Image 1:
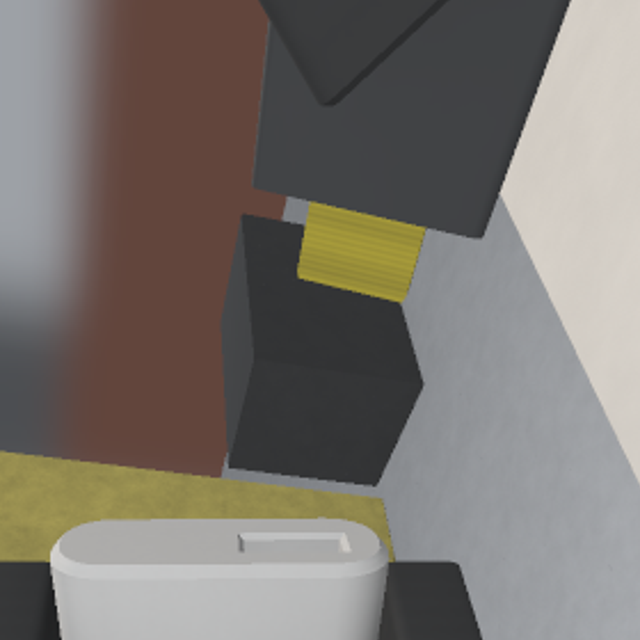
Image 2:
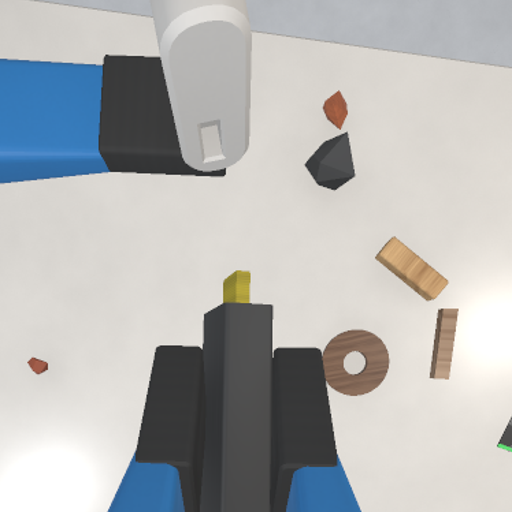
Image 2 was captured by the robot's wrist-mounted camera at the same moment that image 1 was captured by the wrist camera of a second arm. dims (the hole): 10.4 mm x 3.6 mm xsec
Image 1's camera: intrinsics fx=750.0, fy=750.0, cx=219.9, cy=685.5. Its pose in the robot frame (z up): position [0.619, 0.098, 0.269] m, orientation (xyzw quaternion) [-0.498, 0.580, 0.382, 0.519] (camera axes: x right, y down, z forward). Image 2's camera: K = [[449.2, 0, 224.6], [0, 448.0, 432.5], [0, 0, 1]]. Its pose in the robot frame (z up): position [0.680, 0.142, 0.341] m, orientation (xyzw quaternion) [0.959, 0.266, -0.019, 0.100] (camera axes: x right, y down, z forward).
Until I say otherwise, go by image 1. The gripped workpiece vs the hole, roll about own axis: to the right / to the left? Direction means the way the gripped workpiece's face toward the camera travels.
left
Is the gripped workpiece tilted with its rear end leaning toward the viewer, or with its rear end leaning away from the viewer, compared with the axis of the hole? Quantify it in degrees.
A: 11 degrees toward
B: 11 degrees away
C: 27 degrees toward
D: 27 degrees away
A
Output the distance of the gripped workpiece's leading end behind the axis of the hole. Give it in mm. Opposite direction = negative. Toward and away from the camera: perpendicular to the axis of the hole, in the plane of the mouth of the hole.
0.5
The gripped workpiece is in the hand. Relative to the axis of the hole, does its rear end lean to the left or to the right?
right
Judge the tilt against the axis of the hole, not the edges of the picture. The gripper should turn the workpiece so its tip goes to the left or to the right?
So the tip goes to the right.
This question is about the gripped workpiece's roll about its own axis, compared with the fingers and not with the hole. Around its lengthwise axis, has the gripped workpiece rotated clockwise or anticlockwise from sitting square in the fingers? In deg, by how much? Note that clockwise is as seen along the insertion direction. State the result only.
clockwise, 17 degrees
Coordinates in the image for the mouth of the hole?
x=293, y=542
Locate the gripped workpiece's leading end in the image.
x=352, y=285
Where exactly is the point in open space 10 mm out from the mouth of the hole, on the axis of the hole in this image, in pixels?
x=298, y=447
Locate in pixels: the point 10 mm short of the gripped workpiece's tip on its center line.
x=384, y=148
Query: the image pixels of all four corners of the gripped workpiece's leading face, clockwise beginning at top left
x=305, y=269, x=405, y=293, x=401, y=302, x=298, y=278
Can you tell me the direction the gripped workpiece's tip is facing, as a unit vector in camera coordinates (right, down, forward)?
[-0.12, 0.67, 0.73]
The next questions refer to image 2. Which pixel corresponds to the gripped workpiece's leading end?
x=236, y=275
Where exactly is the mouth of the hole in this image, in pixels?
x=212, y=142
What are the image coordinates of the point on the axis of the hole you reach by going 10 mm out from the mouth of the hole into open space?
x=222, y=194
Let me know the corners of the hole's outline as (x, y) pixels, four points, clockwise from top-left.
x=200, y=125, x=220, y=121, x=223, y=157, x=205, y=161
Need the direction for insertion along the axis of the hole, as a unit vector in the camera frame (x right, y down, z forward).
[-0.18, -0.98, 0.00]
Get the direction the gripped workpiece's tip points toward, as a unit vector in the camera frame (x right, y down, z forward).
[0.02, -0.99, -0.13]
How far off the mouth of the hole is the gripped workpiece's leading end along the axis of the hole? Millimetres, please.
24.1 mm
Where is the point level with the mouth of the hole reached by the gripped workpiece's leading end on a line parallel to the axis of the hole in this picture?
x=213, y=154
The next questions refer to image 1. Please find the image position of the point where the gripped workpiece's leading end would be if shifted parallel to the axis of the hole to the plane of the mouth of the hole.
x=329, y=541
